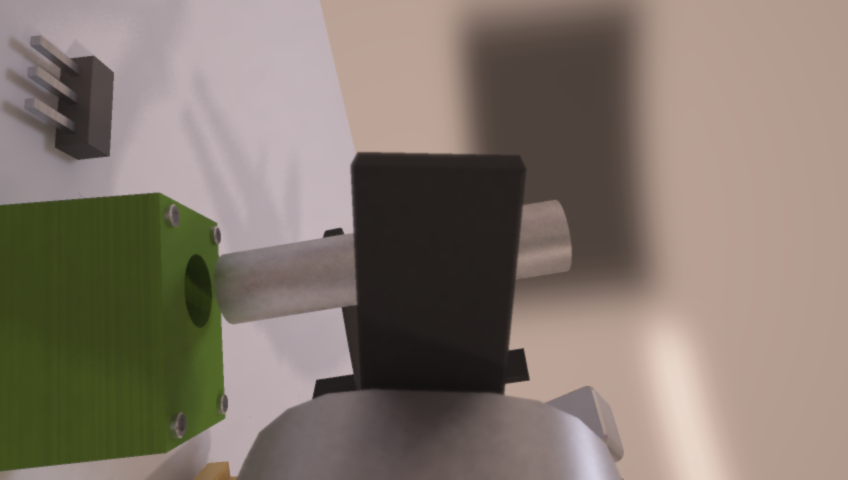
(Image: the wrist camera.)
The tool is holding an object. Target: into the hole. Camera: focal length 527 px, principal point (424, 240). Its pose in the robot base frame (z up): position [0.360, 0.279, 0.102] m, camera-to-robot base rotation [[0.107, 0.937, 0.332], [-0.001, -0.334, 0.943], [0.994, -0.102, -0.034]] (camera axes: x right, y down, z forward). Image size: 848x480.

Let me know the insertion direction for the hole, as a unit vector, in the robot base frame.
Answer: [-0.05, -0.09, -1.00]
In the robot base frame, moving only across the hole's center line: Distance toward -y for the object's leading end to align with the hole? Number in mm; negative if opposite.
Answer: 3.0
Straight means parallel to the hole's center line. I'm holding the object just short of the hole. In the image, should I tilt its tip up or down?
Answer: Up
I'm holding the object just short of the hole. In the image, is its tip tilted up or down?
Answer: Down
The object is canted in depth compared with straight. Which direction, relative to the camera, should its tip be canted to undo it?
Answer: Toward the camera
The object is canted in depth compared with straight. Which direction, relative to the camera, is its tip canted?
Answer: Away from the camera
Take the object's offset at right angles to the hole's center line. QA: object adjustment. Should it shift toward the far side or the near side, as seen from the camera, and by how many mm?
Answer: Near side, 3.4 mm
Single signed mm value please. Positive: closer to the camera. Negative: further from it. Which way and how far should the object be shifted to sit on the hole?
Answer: 3.4
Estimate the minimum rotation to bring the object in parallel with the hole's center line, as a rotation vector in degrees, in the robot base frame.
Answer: [-4, 6, 0]
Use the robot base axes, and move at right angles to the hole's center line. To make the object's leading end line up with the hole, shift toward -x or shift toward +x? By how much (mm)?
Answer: 1.6 mm -x
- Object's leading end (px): (230, 289)
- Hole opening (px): (199, 290)
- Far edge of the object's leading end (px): (243, 287)
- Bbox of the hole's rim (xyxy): [184, 254, 211, 327]
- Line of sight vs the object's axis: 68°
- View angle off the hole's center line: 70°
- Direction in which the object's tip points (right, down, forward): [-0.99, 0.16, 0.03]
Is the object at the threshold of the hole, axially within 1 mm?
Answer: No
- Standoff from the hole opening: 8.4 mm
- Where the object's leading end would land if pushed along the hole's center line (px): (203, 291)
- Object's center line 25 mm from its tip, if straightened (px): (309, 281)
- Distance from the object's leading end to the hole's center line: 3.4 mm
